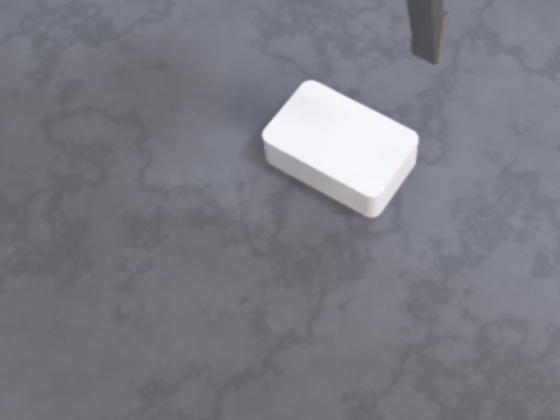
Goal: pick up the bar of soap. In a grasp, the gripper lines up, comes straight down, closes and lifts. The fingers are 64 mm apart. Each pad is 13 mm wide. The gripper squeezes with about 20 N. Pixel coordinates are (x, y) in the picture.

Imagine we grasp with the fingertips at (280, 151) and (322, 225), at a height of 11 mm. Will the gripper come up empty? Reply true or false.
true
